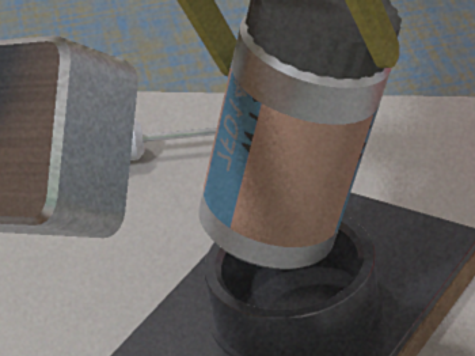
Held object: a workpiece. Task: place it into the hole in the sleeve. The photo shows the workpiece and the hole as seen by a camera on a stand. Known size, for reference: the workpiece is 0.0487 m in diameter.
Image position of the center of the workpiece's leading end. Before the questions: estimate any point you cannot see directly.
(265,228)

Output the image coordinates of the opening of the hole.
(288,258)

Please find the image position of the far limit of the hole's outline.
(282,216)

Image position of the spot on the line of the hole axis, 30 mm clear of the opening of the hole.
(279,192)

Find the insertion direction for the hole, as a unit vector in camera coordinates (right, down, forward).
[0.11, 0.67, 0.74]

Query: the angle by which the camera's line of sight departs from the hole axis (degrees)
50.1

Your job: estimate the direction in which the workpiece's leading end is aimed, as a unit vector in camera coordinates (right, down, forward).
[-0.23, 0.69, 0.69]

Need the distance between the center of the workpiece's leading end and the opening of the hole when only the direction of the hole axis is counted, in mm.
17.3

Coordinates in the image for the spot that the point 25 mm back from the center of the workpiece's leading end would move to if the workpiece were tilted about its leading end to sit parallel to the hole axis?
(256,169)

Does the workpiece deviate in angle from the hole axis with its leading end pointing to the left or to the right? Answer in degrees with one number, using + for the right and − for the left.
-19.9

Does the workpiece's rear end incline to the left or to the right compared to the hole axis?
Right

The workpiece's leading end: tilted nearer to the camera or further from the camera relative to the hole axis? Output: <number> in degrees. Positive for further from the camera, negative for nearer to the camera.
-1.1

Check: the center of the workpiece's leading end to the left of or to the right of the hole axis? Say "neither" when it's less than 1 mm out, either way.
Left

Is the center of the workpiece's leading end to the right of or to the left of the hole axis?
Left

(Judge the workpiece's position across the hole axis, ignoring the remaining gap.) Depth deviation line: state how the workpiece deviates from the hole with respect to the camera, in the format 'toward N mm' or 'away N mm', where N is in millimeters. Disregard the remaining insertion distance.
toward 2.5 mm

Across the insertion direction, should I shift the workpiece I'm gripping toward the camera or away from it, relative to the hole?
I should shift it away from the camera.

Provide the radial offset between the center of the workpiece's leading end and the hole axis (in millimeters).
7.2
